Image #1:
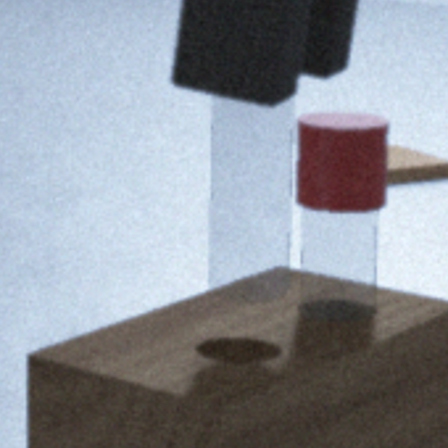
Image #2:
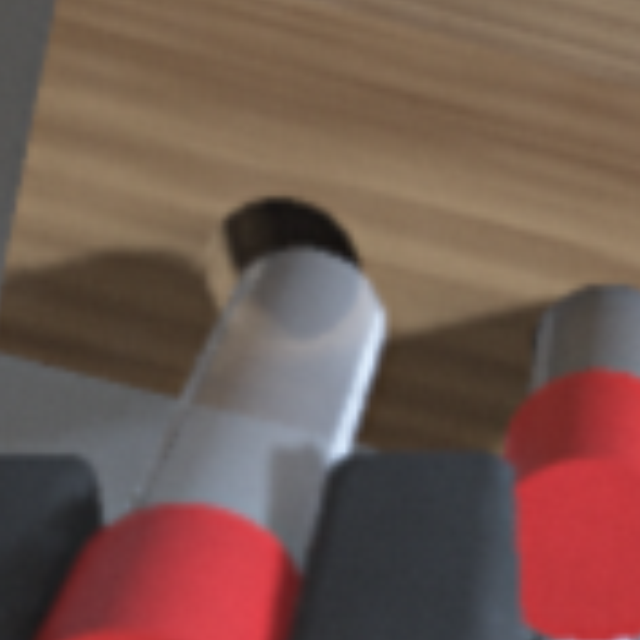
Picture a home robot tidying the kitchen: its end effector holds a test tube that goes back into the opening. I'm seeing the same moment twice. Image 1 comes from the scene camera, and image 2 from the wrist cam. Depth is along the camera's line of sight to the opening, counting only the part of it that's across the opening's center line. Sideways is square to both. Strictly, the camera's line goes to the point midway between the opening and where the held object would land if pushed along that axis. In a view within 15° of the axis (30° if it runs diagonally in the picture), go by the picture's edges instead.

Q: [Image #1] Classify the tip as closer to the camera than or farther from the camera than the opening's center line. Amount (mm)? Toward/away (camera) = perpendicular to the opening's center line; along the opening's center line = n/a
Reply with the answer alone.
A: farther, 2 mm
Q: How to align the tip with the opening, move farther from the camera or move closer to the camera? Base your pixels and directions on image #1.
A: closer
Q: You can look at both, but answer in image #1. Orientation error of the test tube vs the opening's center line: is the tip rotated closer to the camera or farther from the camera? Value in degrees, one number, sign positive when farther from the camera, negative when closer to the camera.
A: 0
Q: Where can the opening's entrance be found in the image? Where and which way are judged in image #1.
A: [238, 349]
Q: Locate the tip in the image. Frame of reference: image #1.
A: [248, 293]
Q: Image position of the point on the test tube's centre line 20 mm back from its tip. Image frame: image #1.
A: [252, 130]
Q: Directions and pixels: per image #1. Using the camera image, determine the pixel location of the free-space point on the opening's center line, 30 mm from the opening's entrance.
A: [243, 103]
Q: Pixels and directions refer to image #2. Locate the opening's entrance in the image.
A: [283, 270]
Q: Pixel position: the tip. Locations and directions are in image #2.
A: [307, 314]
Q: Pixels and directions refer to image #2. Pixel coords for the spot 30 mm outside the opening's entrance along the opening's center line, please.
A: [181, 500]
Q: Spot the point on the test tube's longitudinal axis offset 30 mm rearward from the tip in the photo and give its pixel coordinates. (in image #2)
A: [207, 568]
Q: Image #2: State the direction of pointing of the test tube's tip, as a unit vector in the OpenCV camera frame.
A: [0.02, -0.32, 0.95]
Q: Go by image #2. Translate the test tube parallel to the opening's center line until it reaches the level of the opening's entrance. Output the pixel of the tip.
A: [324, 273]
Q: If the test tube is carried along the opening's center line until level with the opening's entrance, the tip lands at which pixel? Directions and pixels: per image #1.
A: [247, 343]
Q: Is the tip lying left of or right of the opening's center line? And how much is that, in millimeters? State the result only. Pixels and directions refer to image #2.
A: right, 3 mm
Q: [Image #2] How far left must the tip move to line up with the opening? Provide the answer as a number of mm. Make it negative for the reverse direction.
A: +3
